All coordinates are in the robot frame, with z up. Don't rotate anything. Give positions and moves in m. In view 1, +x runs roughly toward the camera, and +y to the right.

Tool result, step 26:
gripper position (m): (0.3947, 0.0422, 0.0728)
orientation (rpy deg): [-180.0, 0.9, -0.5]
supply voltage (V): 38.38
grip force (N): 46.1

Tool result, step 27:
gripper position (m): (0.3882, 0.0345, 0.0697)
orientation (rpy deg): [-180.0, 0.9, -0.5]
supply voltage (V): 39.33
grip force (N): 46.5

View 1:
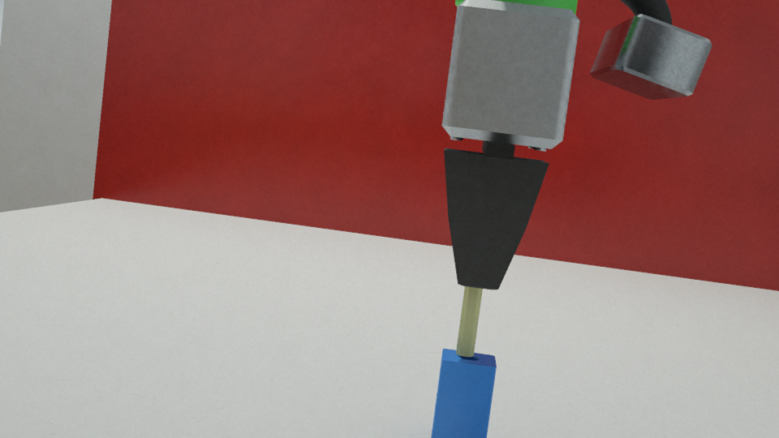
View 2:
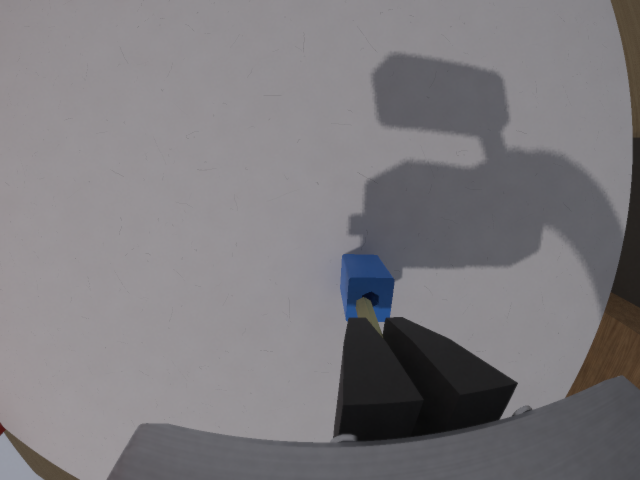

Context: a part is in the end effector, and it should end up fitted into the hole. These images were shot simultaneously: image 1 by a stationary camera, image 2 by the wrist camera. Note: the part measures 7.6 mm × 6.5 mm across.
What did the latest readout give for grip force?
46.5 N
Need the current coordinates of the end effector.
(0.3882, 0.0345, 0.0697)
